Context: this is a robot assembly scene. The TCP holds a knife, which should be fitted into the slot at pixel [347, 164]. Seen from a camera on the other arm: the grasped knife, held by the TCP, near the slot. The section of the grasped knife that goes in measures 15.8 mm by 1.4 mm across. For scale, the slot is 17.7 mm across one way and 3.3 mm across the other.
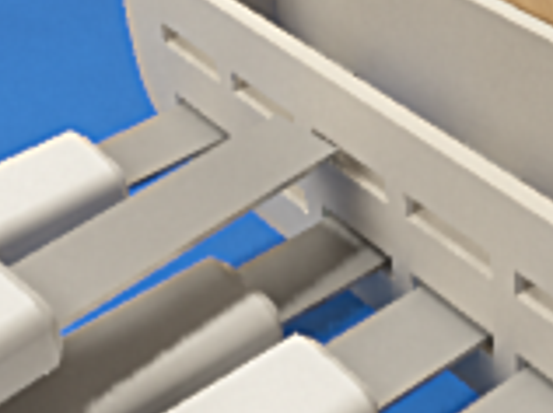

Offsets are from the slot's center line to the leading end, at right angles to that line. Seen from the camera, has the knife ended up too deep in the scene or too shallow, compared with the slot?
Too deep

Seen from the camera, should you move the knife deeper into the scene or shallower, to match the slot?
Shallower

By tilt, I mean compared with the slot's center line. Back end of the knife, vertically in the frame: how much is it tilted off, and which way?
4°, down

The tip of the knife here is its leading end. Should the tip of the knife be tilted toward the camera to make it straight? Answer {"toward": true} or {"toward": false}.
{"toward": true}

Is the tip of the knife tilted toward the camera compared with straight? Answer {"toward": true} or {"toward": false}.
{"toward": false}

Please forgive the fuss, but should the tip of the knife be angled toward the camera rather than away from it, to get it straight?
Yes

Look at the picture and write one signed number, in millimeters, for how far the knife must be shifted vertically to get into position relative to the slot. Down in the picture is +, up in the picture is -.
+7.6 mm
